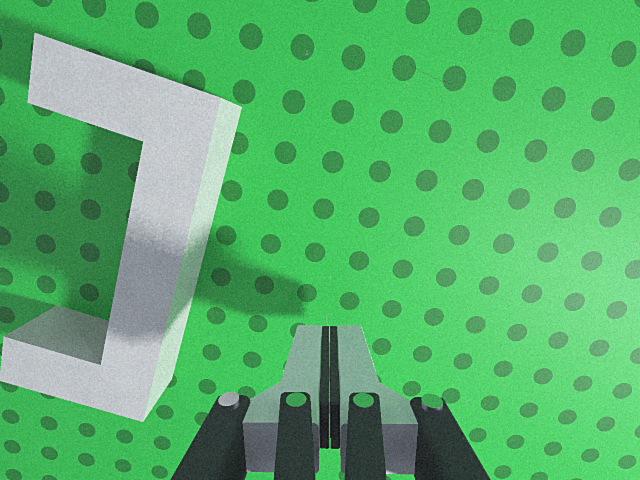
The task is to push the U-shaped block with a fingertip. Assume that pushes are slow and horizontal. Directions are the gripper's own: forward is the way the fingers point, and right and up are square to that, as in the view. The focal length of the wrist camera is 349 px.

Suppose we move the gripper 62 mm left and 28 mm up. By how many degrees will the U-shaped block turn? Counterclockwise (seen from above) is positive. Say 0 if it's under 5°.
0
